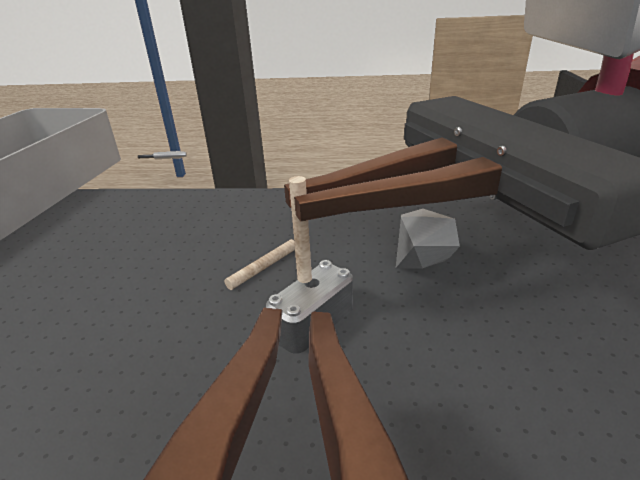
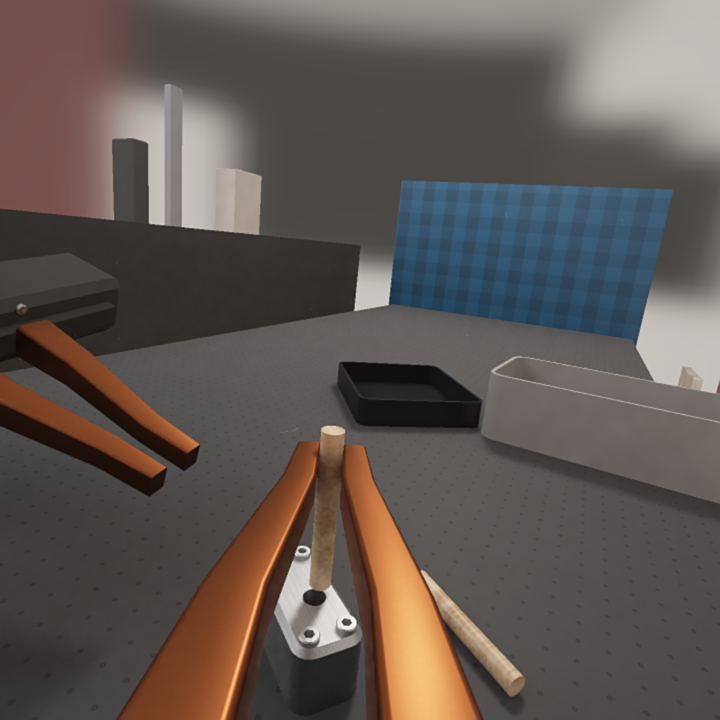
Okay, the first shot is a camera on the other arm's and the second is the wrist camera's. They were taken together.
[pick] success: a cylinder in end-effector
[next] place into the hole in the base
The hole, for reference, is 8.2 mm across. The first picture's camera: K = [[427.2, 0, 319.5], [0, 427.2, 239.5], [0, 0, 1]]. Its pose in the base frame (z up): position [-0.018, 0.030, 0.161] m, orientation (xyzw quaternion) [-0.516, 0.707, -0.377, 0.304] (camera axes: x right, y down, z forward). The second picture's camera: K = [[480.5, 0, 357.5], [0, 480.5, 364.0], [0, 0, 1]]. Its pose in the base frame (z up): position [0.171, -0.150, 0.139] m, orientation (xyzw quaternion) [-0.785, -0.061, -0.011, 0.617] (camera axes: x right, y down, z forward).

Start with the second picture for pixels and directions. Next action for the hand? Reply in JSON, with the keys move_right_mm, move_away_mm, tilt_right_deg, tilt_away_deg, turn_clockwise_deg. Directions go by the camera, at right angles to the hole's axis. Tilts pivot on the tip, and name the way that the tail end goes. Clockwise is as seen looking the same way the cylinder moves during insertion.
{"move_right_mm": -1.4, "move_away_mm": -3.3, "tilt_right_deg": 0, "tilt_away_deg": 0, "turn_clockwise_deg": 0}
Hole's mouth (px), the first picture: (311, 282)
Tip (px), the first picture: (304, 278)
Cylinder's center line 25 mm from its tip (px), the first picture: (301, 238)
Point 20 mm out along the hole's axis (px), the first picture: (309, 251)
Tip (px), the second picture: (319, 583)
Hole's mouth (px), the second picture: (314, 597)
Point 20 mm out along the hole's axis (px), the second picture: (318, 545)
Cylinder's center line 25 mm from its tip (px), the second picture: (325, 518)
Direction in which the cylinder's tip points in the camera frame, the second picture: [-0.09, 0.97, 0.24]
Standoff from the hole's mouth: 3.0 mm
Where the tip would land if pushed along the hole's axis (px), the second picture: (319, 590)
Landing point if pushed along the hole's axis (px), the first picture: (305, 283)
